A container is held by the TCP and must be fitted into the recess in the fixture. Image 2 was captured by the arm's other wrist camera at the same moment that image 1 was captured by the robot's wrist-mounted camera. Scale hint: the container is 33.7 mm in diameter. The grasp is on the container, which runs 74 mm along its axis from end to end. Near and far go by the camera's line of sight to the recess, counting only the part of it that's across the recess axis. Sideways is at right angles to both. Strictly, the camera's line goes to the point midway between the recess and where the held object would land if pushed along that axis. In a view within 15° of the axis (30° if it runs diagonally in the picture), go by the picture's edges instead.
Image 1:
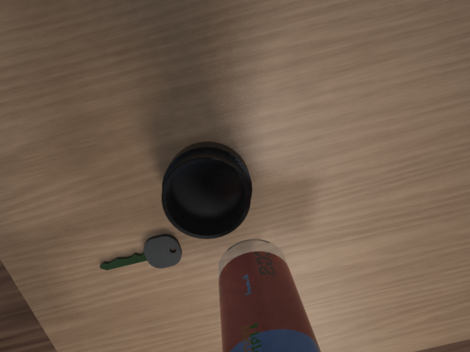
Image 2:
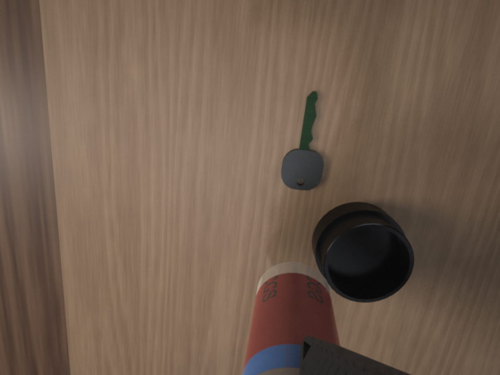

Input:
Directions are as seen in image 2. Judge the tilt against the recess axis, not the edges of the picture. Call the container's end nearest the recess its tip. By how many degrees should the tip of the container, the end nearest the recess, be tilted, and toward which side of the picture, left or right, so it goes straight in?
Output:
4.9° to the left
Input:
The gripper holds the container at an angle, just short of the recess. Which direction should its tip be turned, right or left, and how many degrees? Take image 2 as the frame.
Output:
Left, 4.9 degrees
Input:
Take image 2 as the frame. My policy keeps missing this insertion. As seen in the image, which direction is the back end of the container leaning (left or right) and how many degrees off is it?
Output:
Left, 4.9 degrees
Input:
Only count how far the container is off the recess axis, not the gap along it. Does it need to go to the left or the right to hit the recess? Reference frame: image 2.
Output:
right
